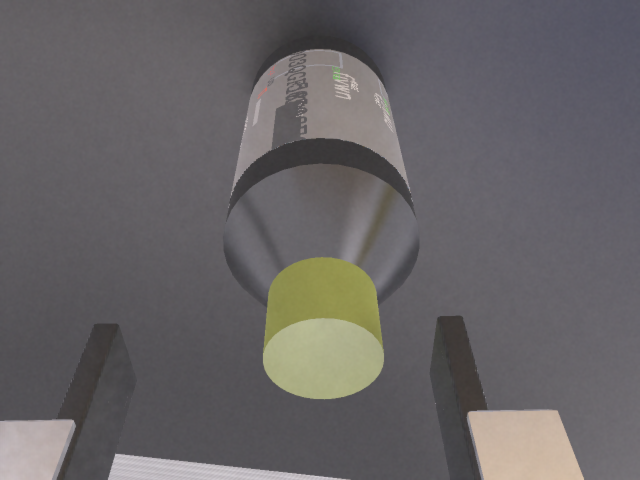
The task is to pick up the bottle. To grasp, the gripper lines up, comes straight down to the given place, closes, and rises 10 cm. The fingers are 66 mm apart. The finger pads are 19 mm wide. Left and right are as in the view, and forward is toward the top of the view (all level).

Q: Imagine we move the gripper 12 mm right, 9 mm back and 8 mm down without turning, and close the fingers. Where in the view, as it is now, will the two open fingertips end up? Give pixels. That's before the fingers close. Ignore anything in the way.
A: [195, 350] and [474, 344]

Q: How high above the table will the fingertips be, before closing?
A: 134 mm

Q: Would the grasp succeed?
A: Yes

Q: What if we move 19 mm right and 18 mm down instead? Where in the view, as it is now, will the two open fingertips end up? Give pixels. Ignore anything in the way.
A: [227, 295] and [501, 289]

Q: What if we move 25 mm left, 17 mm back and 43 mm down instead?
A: [90, 282] and [316, 277]
